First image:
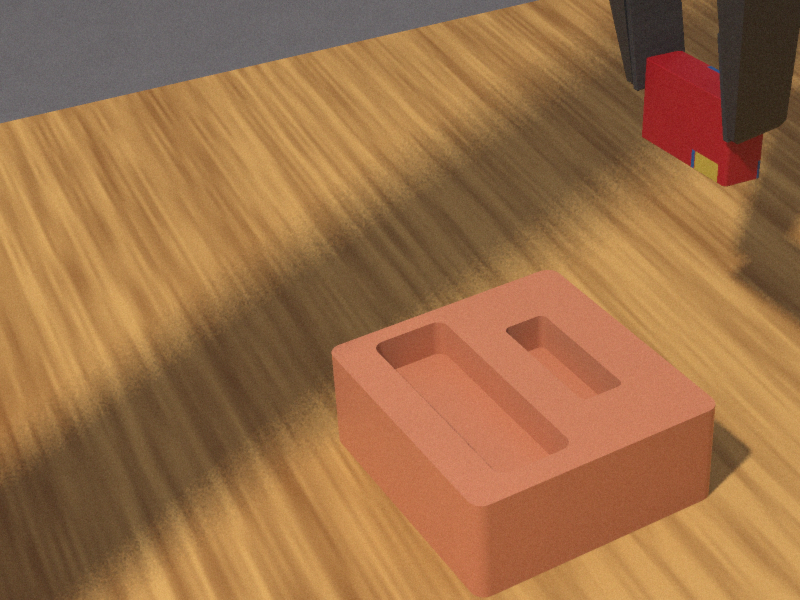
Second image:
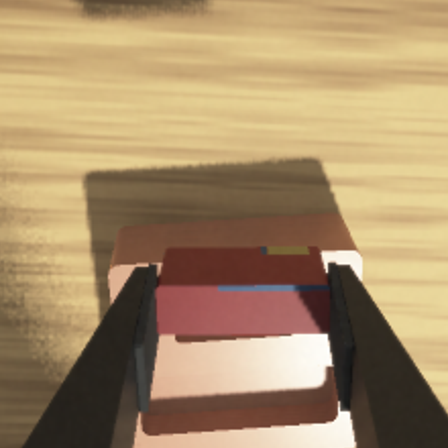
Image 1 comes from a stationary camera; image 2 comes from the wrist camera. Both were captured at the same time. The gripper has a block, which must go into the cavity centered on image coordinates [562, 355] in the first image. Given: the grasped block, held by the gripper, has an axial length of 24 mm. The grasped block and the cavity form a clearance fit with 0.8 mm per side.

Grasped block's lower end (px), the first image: (698, 156)
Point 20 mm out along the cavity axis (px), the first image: (562, 298)
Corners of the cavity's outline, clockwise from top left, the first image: (503, 329), (542, 314), (624, 384), (582, 400)
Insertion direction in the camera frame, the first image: [0.05, 0.82, 0.56]
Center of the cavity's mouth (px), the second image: (234, 321)
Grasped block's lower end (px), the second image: (242, 269)
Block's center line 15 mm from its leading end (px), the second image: (242, 293)
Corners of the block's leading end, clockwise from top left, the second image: (164, 247), (320, 246), (319, 291), (166, 292)
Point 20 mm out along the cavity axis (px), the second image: (238, 353)
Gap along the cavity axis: 51.7 mm
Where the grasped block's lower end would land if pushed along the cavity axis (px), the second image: (232, 196)
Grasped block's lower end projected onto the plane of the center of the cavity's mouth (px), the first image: (689, 308)

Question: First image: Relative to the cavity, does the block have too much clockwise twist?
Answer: Yes.

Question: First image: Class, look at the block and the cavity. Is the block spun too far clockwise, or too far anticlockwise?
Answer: clockwise

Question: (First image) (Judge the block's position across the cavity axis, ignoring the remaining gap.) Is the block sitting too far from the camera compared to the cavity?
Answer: Yes

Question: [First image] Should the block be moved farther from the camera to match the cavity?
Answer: No

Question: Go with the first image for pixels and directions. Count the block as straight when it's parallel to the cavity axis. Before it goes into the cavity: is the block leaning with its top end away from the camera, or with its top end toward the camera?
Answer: away

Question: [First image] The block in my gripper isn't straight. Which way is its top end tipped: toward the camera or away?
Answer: Away from the camera.
